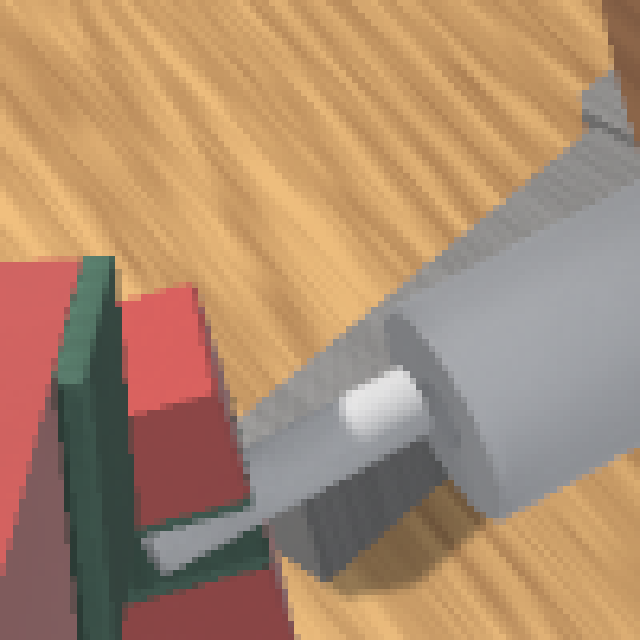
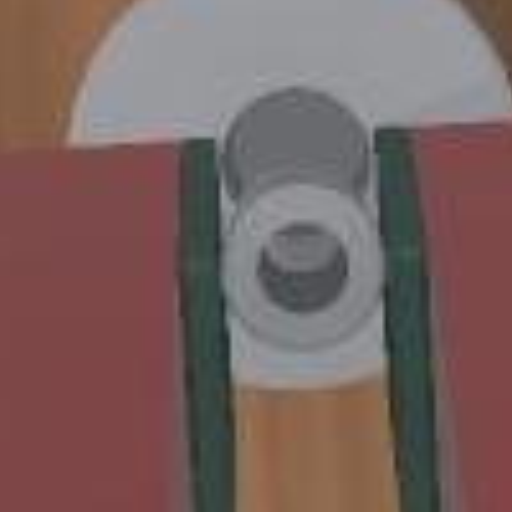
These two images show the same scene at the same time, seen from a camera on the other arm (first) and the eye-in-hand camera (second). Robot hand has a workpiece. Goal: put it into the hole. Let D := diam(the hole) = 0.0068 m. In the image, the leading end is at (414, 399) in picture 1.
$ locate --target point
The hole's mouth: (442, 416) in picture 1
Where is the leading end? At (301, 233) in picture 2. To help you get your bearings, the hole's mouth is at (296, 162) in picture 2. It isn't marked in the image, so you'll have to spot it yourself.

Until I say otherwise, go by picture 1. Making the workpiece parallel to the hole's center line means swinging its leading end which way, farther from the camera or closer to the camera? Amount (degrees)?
farther, 0.2 deg
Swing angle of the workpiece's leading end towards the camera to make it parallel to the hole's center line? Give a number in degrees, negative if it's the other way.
-0.2
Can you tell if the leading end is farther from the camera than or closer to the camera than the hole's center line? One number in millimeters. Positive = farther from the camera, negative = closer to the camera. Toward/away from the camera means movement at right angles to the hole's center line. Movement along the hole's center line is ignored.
2
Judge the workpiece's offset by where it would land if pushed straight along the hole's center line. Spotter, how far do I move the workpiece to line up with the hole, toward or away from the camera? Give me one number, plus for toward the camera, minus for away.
+2 mm
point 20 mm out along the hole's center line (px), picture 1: (236, 525)
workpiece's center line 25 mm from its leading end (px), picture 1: (157, 536)
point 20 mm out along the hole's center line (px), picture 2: (294, 178)
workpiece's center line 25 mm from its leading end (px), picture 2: (303, 266)
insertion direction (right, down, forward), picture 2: [-0.07, 0.03, 1.00]
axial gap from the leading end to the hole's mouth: 1 mm
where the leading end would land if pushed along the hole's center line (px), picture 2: (301, 232)
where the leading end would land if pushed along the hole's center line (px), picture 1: (424, 394)
